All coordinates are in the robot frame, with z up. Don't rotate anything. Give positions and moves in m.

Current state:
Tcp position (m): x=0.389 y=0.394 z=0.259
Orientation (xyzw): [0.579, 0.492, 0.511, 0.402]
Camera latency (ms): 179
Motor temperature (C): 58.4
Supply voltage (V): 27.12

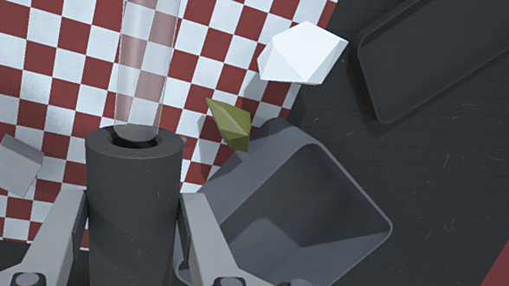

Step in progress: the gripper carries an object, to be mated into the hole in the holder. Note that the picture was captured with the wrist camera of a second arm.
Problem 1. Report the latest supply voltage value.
27.12 V
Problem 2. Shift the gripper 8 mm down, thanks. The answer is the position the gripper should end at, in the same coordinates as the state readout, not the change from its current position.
x=0.389 y=0.394 z=0.251
